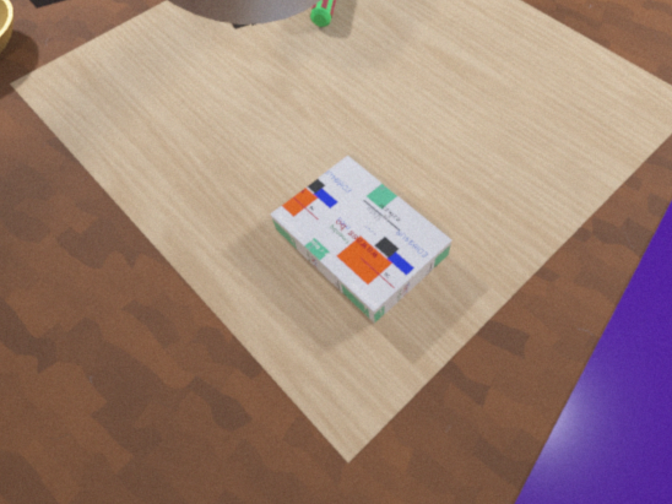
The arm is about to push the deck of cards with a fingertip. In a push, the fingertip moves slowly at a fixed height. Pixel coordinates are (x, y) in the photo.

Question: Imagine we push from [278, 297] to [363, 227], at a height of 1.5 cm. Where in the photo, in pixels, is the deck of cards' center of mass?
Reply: [360, 234]

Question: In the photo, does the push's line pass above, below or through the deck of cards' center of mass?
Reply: Through it

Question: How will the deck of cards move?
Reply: It slides along with almost no turn.
